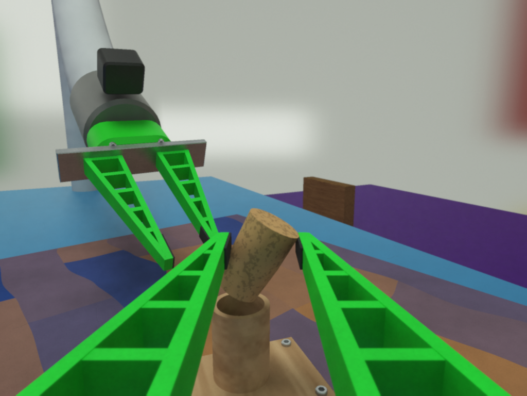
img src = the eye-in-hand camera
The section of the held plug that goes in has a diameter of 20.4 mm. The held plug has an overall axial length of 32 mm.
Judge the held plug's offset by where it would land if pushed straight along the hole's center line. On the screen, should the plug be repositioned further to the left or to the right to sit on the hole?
It should be repositioned further to the right.
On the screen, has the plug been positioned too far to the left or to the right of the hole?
It has been positioned too far to the left.
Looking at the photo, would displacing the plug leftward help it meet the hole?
No
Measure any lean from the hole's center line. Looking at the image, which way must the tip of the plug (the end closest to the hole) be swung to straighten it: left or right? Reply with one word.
right
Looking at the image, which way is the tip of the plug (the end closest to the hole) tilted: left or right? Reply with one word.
left
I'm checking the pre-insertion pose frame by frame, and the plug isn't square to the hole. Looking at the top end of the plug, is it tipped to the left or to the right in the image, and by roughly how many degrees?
To the right, about 28°
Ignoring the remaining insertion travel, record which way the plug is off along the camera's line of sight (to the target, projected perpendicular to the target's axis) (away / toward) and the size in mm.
Toward, 9.6 mm
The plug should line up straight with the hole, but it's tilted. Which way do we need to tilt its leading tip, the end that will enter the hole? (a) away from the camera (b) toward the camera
b
